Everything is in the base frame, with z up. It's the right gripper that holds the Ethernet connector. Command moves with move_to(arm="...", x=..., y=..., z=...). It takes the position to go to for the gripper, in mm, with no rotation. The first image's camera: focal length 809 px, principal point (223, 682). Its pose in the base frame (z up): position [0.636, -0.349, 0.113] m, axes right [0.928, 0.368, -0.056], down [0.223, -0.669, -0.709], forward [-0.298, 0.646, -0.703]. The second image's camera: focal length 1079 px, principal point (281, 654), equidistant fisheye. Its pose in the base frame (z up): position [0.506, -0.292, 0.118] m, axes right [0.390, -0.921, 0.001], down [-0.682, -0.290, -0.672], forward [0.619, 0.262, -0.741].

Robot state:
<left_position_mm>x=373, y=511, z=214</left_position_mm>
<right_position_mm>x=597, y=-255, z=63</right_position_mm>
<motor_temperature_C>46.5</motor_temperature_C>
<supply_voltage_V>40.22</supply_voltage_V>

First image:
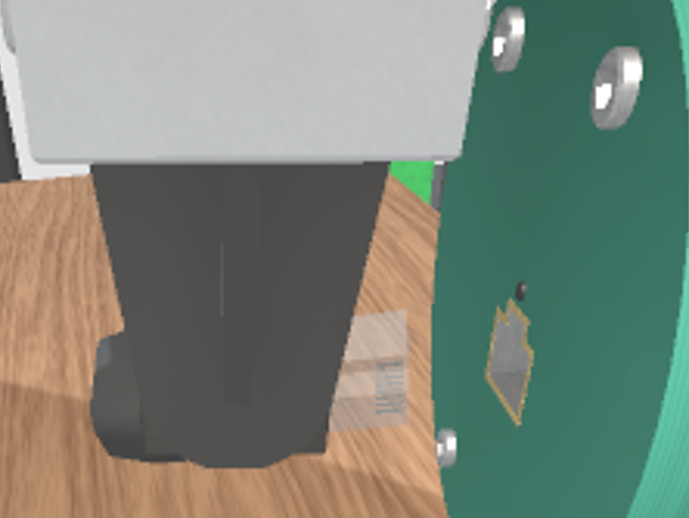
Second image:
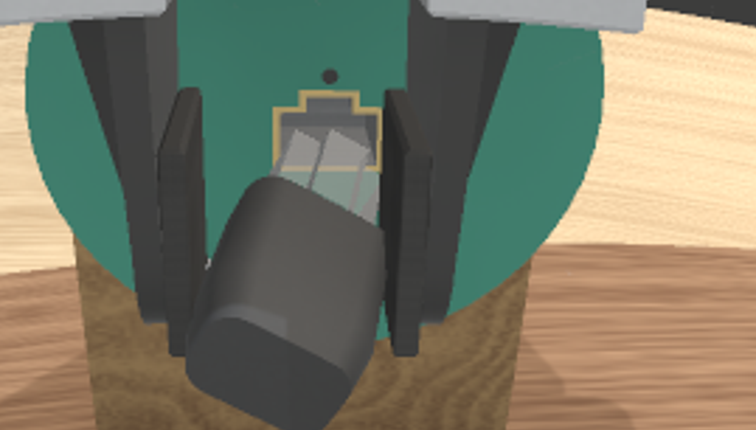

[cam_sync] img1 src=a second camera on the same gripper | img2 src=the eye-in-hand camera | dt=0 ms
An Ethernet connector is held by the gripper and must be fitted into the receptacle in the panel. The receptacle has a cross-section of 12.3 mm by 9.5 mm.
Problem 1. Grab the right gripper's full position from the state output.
x=597, y=-255, z=63
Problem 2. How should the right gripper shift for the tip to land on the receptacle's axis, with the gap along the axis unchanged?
move_to(arm="right", x=597, y=-256, z=63)
